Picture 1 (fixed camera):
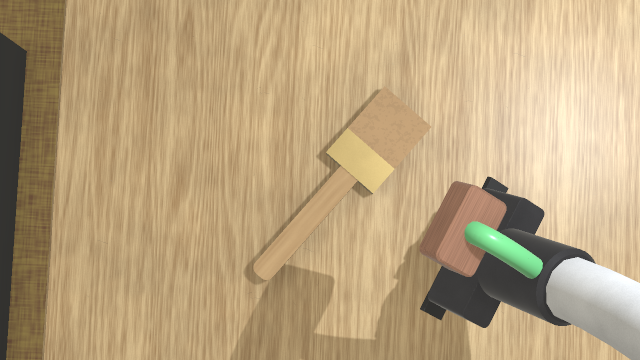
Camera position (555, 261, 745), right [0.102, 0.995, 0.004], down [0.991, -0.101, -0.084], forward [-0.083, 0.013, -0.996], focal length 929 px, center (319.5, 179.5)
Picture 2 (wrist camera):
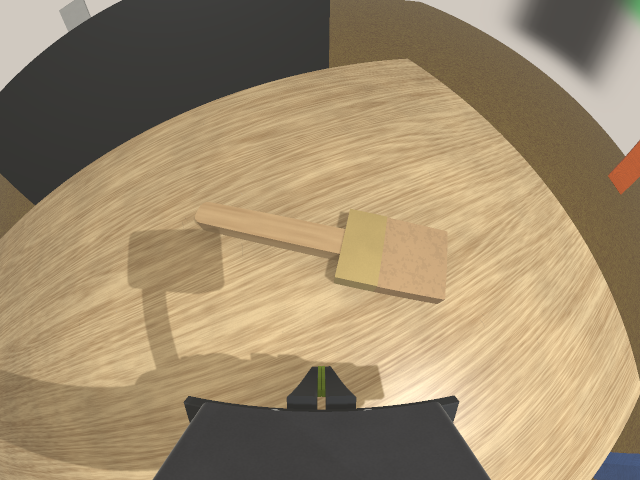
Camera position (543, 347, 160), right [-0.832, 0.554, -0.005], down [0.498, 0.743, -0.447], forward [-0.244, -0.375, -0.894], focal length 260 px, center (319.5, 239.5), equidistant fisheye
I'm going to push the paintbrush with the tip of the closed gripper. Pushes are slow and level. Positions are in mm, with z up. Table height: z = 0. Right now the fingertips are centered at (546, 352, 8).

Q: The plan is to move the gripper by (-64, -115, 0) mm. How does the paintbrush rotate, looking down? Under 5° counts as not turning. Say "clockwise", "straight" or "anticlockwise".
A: clockwise
